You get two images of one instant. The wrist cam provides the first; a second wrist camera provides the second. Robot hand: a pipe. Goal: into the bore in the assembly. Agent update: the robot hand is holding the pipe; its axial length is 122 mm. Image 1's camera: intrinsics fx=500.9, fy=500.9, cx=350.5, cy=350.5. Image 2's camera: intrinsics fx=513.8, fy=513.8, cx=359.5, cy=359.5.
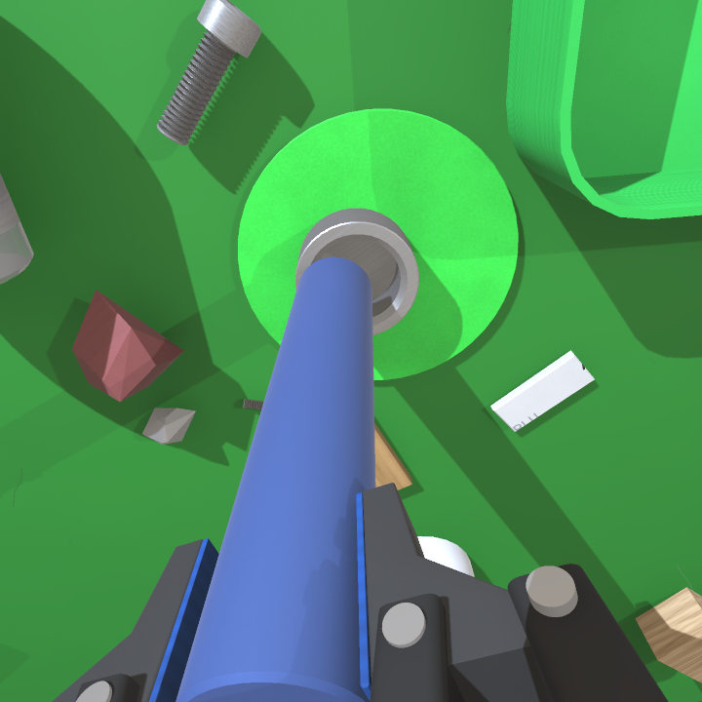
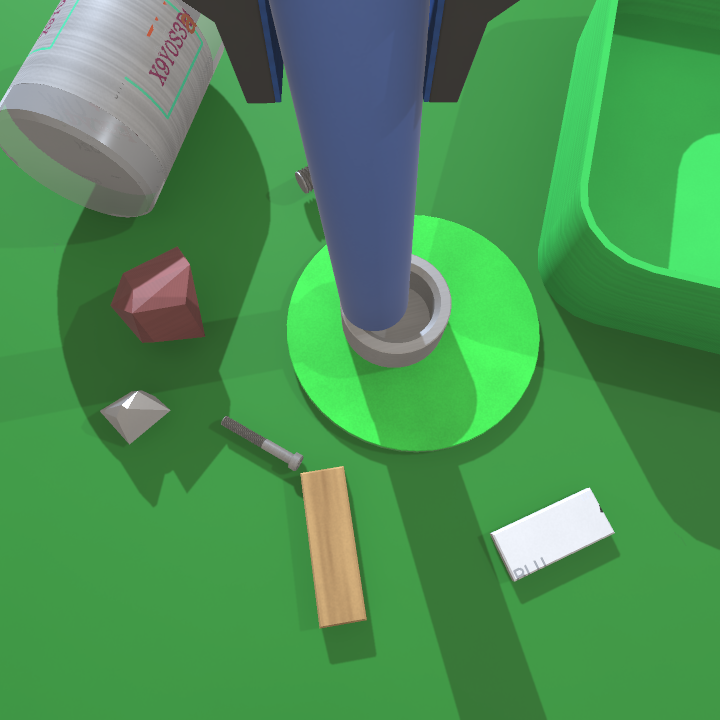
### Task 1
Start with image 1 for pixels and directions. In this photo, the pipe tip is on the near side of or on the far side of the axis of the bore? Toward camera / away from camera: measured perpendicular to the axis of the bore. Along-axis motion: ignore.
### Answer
far side
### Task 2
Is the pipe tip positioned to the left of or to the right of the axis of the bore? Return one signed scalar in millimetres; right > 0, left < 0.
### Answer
-7.3
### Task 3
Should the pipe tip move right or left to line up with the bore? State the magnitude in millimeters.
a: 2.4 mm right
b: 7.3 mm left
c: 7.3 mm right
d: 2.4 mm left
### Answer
c
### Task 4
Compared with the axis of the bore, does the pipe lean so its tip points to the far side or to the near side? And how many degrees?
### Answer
near side, 1°
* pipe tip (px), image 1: (335, 292)
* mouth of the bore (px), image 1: (357, 283)
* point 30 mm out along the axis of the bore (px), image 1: (361, 325)
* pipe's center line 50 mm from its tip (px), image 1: (323, 380)
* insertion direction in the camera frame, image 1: [-0.02, -0.50, 0.87]
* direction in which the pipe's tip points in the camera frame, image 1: [0.03, -0.52, 0.85]
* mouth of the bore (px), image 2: (395, 300)
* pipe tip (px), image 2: (374, 299)
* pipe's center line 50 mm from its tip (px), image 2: (368, 222)
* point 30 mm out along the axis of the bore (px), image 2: (402, 259)
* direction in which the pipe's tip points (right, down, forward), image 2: [0.06, 0.30, 0.95]
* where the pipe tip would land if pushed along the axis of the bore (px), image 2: (374, 300)
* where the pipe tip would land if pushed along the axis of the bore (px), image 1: (335, 291)
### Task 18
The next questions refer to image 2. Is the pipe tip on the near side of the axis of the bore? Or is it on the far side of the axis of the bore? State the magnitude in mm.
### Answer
near side, 0.9 mm
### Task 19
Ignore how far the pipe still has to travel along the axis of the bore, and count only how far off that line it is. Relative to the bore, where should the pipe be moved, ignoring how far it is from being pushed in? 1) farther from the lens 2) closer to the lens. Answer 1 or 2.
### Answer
1
